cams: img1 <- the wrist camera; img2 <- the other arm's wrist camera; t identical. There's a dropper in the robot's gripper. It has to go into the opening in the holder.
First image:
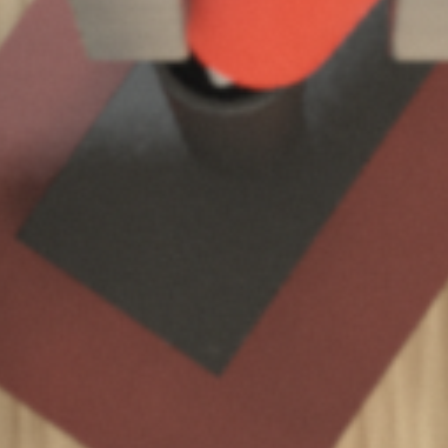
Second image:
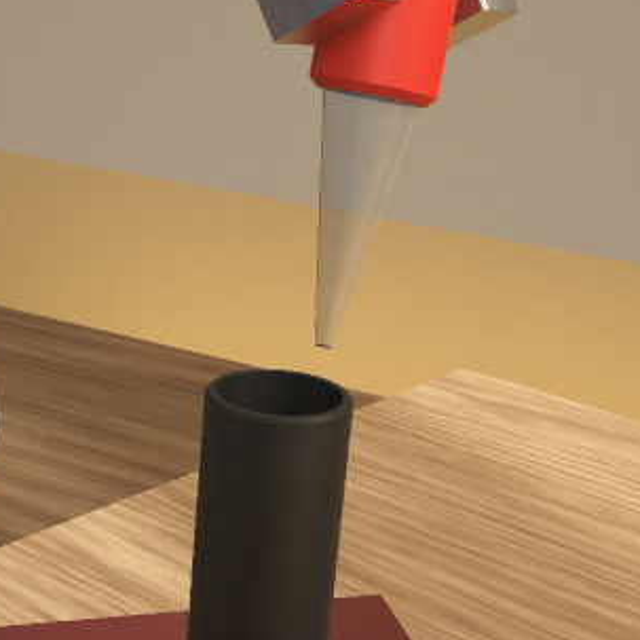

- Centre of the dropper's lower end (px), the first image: (221, 74)
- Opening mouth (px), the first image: (226, 35)
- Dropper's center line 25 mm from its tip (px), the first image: (255, 16)
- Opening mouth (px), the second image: (279, 392)
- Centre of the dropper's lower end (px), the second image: (323, 346)
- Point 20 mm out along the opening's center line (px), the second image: (294, 222)
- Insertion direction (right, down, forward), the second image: [-0.10, 0.96, 0.25]
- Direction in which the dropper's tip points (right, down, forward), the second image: [-0.19, 0.98, 0.11]
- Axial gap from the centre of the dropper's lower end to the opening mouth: 7.2 mm
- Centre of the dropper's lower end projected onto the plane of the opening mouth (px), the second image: (317, 407)
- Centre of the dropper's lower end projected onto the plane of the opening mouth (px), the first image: (224, 87)
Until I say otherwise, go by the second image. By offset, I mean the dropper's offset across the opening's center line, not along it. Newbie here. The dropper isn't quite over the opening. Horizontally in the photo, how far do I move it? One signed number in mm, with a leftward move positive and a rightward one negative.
+4.4 mm
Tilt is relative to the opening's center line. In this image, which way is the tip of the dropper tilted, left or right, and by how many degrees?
Left, 5 degrees
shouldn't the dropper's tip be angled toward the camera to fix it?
no
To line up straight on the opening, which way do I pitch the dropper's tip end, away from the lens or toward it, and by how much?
Away from the lens, 8°
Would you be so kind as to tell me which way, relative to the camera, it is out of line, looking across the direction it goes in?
Toward the camera
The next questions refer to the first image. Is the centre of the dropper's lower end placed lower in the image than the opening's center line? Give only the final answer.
Yes
